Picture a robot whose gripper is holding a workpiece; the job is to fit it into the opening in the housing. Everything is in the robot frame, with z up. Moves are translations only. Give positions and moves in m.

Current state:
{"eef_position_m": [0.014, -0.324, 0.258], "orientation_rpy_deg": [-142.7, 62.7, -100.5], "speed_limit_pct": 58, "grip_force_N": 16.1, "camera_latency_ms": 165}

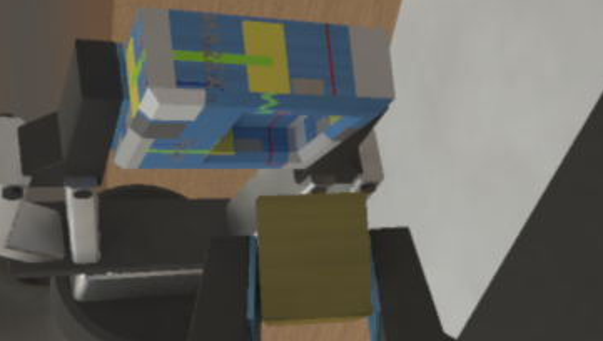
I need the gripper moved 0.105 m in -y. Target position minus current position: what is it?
[0.000, -0.105, 0.000]
